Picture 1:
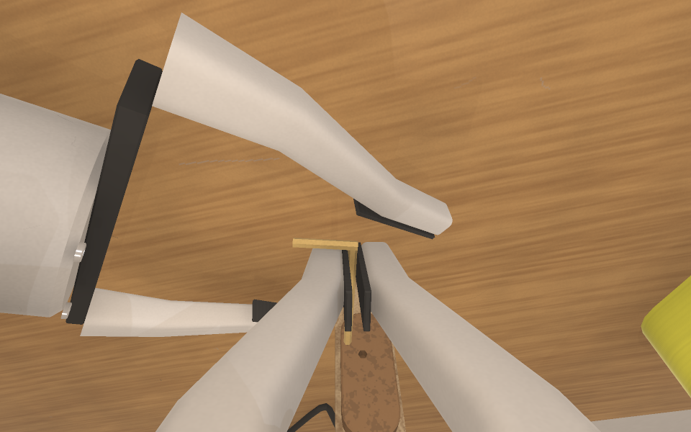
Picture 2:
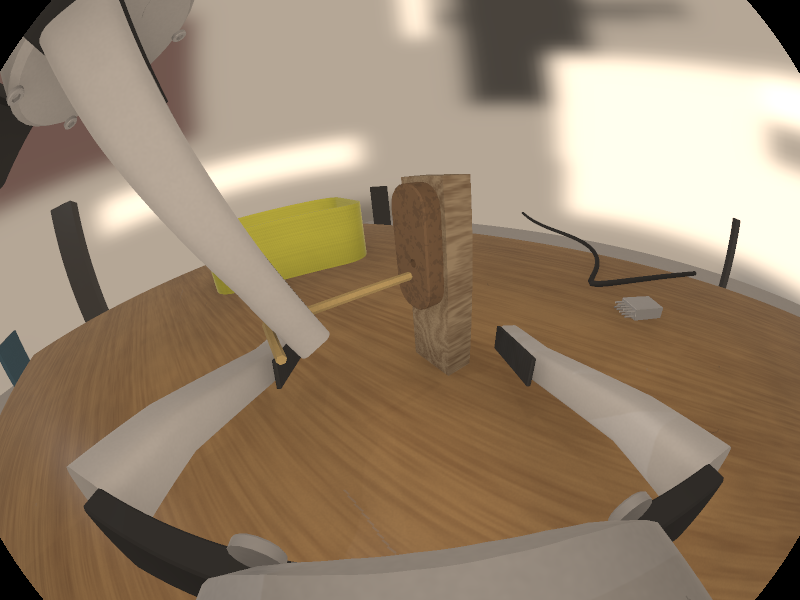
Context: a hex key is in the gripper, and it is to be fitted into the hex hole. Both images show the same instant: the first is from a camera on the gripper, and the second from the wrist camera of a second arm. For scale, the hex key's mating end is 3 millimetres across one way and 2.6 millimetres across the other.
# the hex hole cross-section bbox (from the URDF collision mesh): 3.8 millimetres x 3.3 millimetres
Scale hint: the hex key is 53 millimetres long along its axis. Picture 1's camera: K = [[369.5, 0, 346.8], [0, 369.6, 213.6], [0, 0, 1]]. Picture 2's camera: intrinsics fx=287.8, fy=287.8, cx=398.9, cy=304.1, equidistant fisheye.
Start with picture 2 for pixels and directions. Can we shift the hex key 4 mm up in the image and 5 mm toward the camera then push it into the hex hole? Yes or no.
No. That move goes the wrong way. Twist the hex key 4 degrees counterclockwise, as seen from its back end. Move the hex key 4 mm up in the image and 5 mm away from the camera. Then push it straight in.
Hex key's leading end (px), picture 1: [347, 342]
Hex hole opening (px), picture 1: [362, 354]
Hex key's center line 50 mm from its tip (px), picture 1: [352, 250]
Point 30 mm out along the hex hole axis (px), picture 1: [367, 307]
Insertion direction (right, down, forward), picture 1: [-0.03, 0.78, 0.63]
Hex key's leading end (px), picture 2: [410, 275]
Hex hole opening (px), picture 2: [413, 263]
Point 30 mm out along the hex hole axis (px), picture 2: [341, 286]
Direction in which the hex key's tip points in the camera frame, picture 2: [0.83, -0.32, 0.46]
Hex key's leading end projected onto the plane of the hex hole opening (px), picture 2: [423, 271]
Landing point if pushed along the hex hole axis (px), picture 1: [347, 350]
